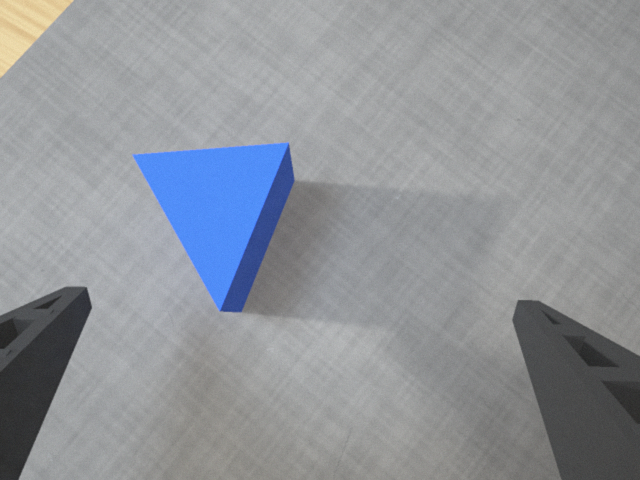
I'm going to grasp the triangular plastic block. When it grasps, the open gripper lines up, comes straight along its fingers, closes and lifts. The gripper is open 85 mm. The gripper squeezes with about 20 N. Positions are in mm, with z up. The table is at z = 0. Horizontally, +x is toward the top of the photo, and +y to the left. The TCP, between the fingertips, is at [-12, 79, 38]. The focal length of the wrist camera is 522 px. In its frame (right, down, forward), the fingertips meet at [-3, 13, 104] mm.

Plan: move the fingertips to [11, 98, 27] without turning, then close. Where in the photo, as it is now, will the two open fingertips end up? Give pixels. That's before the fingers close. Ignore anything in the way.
[32, 199] and [407, 211]

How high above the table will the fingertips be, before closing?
27 mm

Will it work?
Yes.
